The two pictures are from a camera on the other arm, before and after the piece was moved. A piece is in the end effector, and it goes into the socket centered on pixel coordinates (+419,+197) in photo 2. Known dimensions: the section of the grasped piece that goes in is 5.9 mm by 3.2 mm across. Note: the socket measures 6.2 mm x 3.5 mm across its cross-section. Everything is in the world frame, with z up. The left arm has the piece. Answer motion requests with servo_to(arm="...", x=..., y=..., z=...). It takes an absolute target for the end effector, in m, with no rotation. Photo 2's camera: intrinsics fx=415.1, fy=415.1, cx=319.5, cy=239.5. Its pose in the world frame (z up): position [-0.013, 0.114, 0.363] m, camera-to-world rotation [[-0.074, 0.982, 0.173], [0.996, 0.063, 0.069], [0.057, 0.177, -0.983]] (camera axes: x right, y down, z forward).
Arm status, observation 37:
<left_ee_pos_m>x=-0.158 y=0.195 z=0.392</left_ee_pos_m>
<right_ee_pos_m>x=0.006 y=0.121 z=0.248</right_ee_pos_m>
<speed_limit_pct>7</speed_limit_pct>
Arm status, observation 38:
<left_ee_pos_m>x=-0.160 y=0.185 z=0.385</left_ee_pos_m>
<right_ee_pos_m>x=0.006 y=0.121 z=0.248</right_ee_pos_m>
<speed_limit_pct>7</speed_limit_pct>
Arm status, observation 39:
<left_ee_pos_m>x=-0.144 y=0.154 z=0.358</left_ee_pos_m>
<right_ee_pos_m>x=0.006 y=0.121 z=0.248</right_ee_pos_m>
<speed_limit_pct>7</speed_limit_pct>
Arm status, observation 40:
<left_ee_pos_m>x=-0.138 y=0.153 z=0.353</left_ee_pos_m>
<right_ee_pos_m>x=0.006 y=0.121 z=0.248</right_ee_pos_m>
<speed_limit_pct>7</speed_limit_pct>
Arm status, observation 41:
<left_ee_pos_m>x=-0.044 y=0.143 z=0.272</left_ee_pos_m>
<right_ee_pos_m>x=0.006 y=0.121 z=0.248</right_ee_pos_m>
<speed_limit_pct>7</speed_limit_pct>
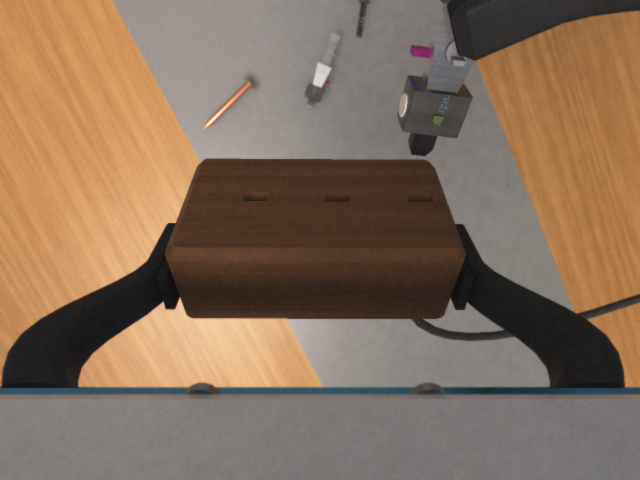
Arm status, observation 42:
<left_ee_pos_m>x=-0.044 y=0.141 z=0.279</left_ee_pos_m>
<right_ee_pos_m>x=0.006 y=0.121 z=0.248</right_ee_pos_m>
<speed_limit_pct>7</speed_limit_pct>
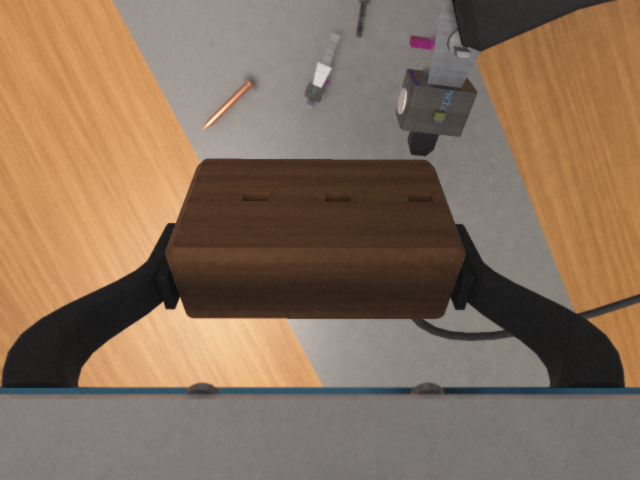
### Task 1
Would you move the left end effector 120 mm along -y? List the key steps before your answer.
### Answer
Now at x=-0.044 y=0.141 z=0.279
Move by x=0.000 y=-0.120 z=0.000
x: -0.044 + 0.000 = -0.044
y: 0.141 - 0.120 = 0.021
z: 0.279 + 0.000 = 0.279
So: servo_to(arm="left", x=-0.044, y=0.021, z=0.279)
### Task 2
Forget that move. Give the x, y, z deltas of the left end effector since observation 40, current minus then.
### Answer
x=0.094 y=-0.012 z=-0.074
